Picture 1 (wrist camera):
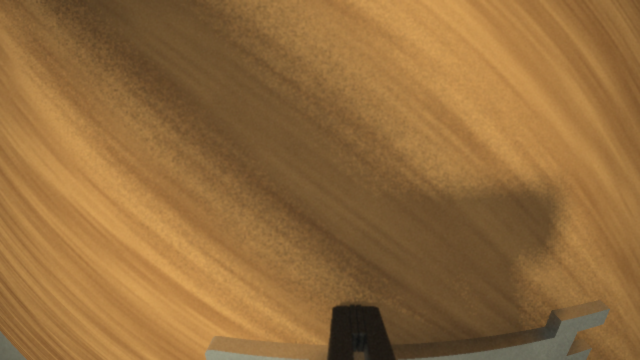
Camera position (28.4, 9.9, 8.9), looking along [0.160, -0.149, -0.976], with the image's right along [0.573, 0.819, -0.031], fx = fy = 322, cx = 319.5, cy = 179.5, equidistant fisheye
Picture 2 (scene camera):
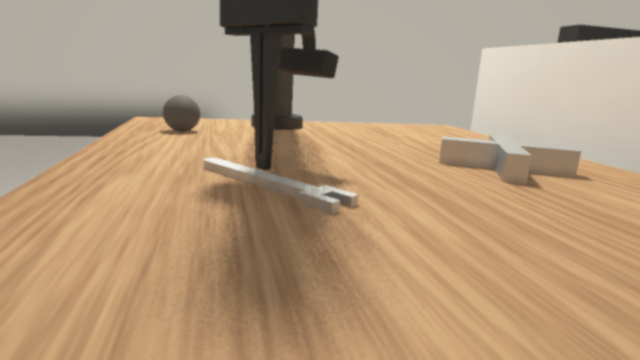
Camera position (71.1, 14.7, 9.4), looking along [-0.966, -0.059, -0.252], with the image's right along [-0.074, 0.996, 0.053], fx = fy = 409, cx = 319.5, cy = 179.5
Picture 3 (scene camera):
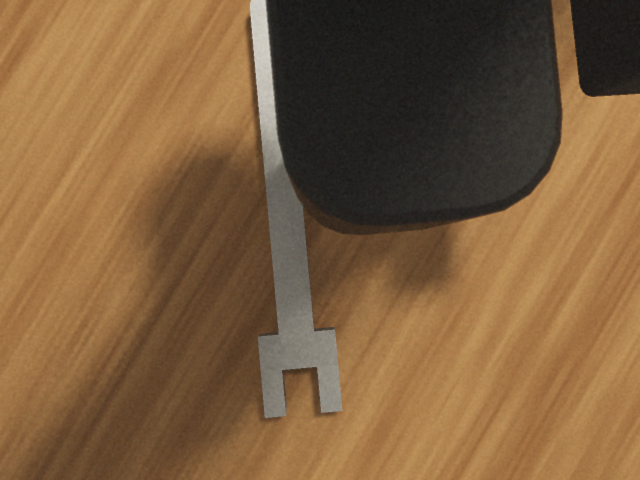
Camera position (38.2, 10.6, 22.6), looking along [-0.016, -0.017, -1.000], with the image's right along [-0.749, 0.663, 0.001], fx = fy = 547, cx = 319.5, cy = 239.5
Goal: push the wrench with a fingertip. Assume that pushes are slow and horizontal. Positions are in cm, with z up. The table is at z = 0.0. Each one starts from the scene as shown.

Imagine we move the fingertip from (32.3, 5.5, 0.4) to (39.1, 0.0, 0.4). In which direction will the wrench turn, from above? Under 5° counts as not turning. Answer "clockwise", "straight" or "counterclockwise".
counterclockwise

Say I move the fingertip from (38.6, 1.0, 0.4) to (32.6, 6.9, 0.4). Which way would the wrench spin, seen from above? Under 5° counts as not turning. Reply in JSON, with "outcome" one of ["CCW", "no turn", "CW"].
{"outcome": "CW"}

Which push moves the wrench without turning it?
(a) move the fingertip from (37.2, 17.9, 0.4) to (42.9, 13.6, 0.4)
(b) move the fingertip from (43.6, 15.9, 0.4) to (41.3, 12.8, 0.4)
(b)

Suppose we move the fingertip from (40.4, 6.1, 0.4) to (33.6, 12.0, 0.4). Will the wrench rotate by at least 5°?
Yes.

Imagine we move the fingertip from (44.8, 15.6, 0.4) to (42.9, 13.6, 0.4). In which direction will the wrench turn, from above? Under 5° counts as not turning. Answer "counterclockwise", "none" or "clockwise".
none

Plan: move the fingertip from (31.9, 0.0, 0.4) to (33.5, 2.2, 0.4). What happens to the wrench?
It slides along with almost no turn.

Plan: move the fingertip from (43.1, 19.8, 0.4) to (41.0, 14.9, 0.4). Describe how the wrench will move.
It slides along with almost no turn.

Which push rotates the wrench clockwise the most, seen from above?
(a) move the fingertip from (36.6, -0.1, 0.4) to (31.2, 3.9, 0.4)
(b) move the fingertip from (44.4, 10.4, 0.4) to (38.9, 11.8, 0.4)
(a)
